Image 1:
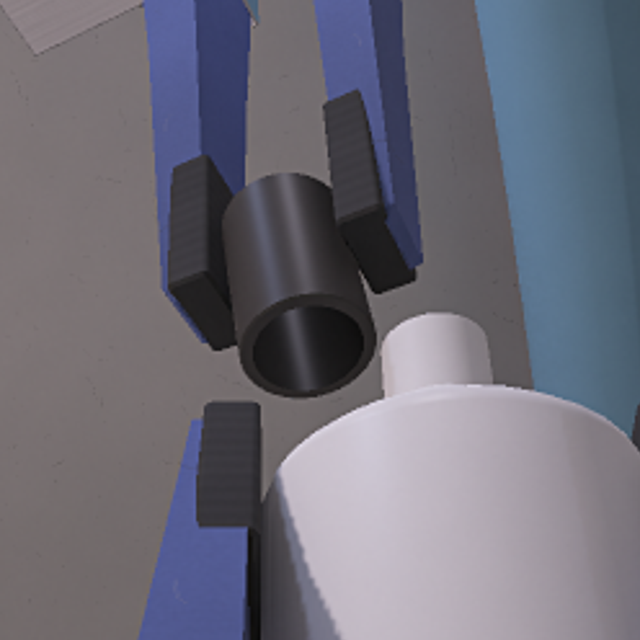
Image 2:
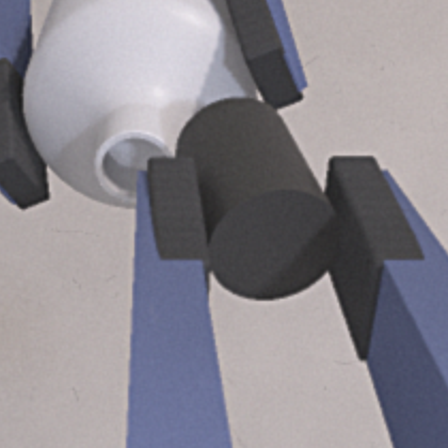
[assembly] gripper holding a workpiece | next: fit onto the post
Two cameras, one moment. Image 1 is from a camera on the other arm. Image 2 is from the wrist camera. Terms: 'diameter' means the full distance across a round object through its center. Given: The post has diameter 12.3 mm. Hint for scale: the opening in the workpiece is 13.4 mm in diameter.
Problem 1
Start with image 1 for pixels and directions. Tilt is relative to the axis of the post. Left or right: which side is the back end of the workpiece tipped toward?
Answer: Left

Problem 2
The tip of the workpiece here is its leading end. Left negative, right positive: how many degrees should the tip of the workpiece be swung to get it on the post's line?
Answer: -7°

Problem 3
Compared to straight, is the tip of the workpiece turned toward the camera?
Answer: Yes

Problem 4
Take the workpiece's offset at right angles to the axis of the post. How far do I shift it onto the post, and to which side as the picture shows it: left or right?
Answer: 14.6 mm to the right

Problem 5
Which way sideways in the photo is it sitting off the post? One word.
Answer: left
